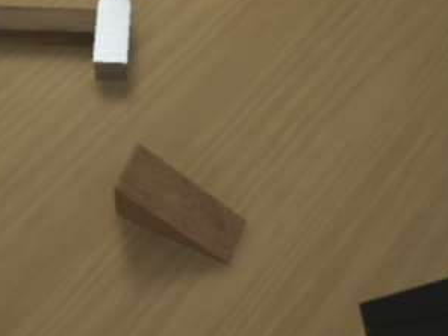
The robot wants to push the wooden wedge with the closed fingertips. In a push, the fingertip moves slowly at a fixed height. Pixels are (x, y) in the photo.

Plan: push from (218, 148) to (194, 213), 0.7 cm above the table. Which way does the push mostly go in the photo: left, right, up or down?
down

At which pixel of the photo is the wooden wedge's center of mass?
(166, 203)

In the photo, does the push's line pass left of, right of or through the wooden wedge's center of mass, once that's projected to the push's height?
Right of it

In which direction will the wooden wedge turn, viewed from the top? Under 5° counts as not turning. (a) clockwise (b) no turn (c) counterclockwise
a
